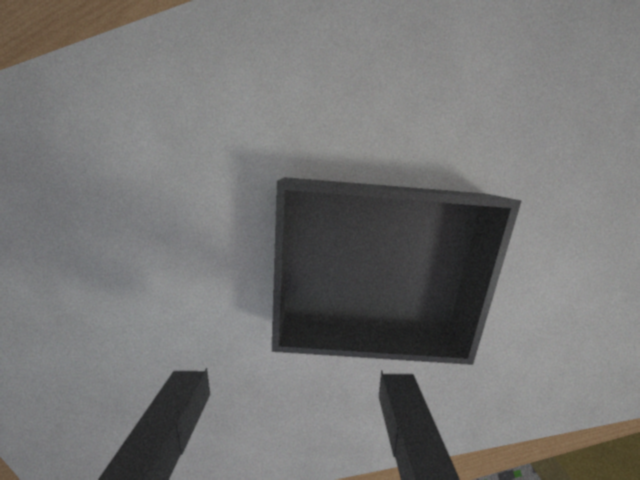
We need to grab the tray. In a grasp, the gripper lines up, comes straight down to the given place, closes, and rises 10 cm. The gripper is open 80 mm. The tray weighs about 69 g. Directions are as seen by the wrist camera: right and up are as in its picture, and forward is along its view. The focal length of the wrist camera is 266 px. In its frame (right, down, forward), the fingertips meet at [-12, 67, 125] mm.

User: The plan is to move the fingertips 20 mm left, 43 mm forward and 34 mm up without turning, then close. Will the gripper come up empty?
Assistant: No.

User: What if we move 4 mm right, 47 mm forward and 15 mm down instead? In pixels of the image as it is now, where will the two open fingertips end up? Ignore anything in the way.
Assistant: [246, 365] and [369, 367]

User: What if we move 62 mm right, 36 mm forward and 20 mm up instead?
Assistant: [337, 316] and [469, 318]

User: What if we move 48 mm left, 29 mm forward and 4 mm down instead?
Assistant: [146, 361] and [284, 362]

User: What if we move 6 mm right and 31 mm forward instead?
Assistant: [240, 353] and [377, 355]

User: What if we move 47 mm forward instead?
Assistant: [239, 342] and [363, 344]

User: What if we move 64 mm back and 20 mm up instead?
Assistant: [93, 440] and [440, 444]
